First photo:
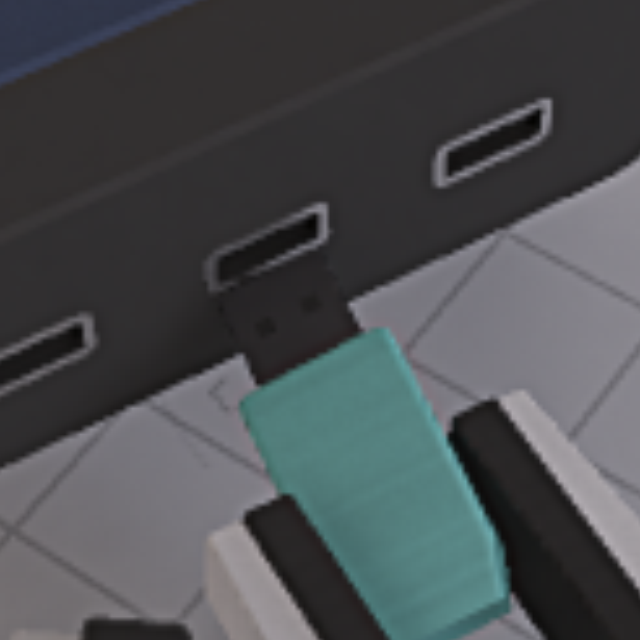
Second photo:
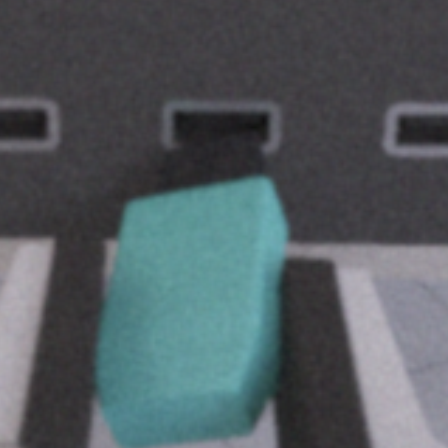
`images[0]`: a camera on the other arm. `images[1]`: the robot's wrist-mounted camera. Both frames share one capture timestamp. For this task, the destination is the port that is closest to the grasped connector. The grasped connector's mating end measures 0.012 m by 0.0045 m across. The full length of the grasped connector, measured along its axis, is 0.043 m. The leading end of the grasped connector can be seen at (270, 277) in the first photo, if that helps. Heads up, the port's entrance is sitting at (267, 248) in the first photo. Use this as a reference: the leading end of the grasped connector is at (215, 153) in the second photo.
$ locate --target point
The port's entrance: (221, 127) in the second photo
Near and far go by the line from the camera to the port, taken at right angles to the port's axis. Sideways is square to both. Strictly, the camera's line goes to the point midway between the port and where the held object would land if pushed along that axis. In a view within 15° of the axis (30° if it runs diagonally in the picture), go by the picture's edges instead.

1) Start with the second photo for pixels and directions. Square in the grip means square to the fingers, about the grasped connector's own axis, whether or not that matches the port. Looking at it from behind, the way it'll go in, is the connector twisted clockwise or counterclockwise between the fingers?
counterclockwise

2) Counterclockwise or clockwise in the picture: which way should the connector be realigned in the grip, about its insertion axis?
clockwise

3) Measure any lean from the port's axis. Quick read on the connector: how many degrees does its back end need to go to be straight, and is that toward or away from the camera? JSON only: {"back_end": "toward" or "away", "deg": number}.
{"back_end": "toward", "deg": 8.9}

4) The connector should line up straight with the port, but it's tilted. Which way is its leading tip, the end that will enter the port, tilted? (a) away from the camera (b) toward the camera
b

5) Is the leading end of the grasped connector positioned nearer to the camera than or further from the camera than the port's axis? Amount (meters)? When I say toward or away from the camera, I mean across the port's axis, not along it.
0.0028 m further

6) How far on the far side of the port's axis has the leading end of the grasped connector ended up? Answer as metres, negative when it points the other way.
0.0028

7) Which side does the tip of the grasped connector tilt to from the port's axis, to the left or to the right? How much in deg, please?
5.9° right

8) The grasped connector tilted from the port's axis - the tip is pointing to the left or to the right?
Right

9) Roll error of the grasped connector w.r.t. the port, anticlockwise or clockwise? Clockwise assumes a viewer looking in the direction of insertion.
Anticlockwise

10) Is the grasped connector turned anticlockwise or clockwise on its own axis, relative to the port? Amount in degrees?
18.1° anticlockwise

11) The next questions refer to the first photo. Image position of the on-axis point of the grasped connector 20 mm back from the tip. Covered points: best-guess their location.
(349, 439)

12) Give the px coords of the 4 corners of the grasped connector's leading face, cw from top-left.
(214, 297), (316, 243), (326, 258), (225, 311)

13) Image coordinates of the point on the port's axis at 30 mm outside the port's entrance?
(417, 460)

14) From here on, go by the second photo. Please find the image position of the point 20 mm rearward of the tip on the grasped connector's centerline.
(199, 260)

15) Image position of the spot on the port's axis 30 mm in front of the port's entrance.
(226, 257)

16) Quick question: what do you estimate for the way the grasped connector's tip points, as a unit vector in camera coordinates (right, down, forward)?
[0.13, -0.58, 0.81]

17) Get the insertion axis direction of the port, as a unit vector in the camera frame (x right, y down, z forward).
[0.04, -0.44, 0.90]

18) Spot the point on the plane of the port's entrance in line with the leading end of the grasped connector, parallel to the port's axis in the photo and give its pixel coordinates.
(215, 147)

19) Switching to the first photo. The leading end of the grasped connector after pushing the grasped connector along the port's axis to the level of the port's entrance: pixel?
(263, 267)

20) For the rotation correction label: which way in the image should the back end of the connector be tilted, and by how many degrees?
Right, 8.1°

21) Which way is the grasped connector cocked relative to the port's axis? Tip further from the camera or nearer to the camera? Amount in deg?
7.0° nearer

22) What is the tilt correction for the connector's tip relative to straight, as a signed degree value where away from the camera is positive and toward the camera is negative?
+7.0°
